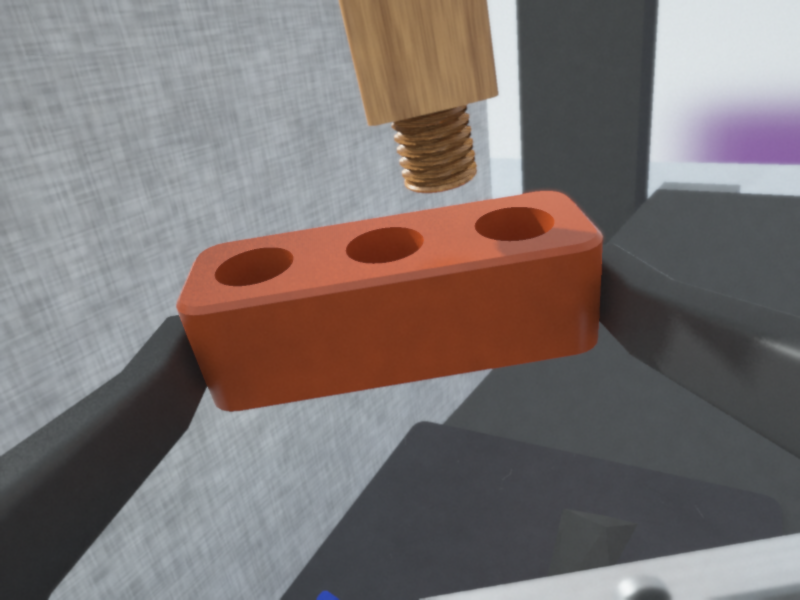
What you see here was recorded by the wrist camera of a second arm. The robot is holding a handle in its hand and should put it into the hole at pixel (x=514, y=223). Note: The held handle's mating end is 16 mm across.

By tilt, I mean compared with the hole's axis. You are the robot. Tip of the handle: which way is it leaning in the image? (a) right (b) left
a
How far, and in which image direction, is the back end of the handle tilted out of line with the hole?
4° to the left
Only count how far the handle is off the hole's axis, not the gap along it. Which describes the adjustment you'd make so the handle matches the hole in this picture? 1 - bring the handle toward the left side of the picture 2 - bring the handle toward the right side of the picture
2
